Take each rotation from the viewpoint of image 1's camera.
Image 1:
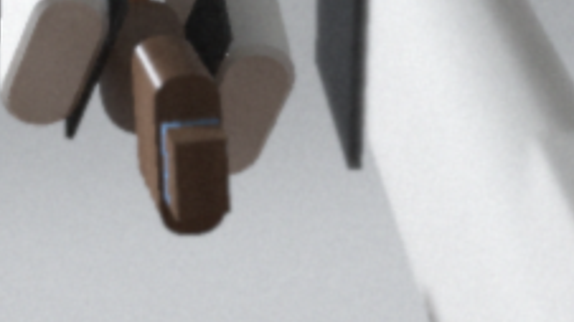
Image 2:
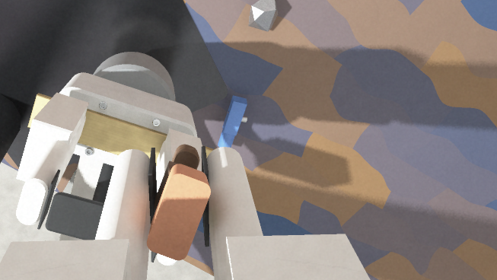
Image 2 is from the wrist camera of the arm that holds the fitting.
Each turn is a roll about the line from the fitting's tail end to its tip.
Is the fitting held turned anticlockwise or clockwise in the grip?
Anticlockwise
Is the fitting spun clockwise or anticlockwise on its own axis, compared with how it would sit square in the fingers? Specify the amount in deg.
Anticlockwise, 22.0°
